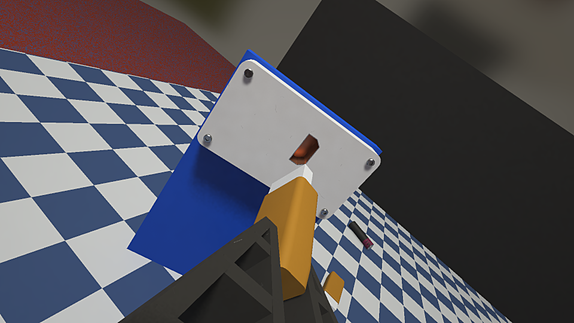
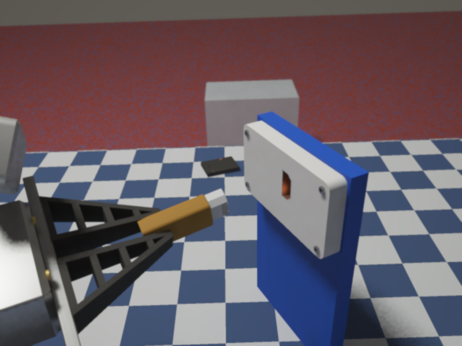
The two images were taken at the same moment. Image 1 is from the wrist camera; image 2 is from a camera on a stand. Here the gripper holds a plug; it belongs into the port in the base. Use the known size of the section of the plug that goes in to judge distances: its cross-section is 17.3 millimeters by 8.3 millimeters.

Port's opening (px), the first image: (305,151)
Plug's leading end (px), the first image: (294,181)
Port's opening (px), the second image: (286,186)
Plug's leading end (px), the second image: (225,202)
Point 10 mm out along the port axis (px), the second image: (272,190)
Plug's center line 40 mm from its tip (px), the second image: (160,229)
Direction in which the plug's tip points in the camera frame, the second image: [0.90, -0.36, 0.23]
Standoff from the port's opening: 37.5 mm
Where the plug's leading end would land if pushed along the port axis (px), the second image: (280,185)
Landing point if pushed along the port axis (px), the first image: (292,148)

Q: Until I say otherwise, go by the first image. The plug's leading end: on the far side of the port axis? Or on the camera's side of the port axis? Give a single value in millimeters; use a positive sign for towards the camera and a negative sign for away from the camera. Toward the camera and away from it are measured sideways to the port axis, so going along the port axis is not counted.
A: 2.6

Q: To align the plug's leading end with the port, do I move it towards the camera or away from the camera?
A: Away

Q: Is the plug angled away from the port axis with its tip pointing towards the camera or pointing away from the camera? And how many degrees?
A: Towards, 4°

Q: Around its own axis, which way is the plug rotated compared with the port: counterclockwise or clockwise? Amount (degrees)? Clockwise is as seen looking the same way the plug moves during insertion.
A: Clockwise, 16°

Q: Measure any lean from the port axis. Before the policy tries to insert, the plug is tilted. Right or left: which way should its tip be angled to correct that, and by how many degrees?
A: Left, 10 degrees

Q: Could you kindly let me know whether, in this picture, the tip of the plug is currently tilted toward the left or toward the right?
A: The tip is tilted toward the right.

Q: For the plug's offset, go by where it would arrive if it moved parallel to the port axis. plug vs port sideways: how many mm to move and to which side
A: 6.9 mm, right

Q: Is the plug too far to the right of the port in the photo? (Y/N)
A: N

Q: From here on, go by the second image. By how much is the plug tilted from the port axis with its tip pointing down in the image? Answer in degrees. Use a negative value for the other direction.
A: -5

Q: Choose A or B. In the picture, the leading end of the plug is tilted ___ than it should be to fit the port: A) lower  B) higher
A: B
